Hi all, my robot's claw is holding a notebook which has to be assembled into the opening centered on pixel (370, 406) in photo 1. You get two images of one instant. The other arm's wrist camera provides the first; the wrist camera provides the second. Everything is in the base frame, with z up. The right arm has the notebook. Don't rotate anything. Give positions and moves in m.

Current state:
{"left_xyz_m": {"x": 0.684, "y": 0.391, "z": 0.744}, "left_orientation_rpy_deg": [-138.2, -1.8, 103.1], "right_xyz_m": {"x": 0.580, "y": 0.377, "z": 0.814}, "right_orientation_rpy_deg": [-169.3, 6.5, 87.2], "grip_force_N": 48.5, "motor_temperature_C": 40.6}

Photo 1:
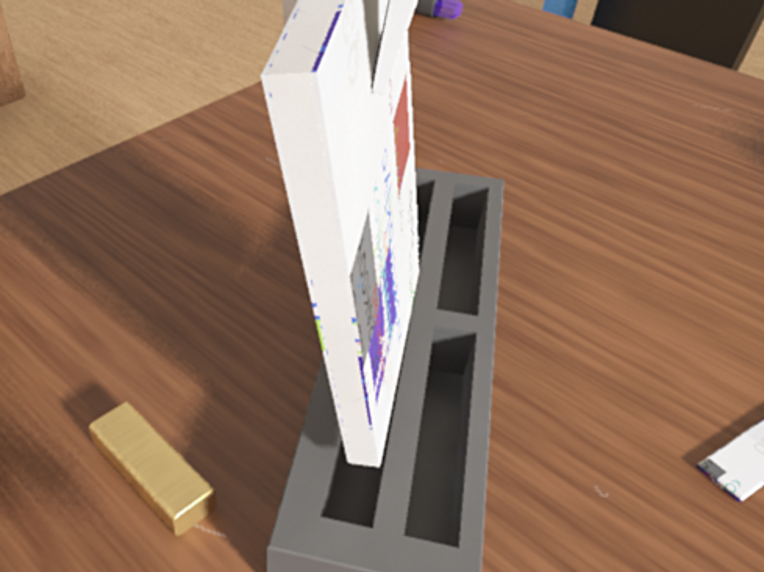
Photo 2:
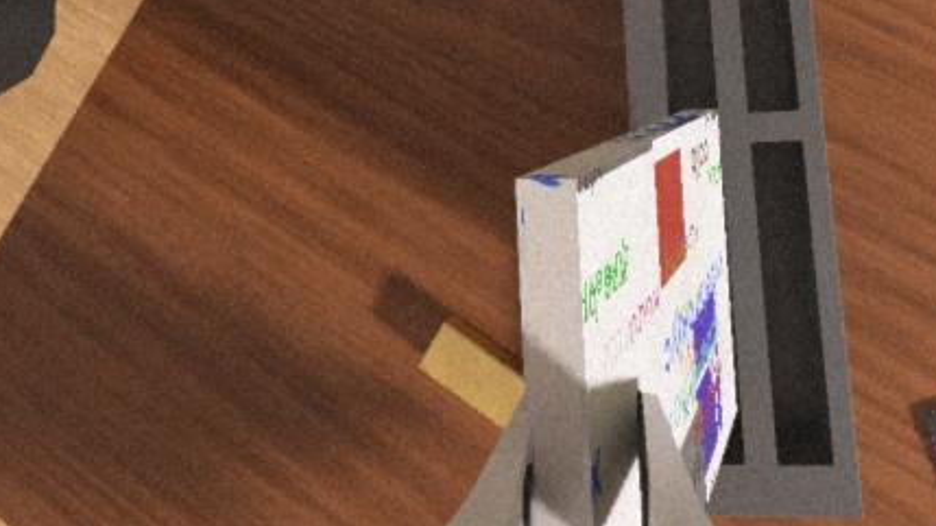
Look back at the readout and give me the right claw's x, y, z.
{"x": 0.580, "y": 0.377, "z": 0.814}

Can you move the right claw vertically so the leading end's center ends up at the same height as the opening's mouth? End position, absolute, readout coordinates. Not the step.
{"x": 0.580, "y": 0.377, "z": 0.804}
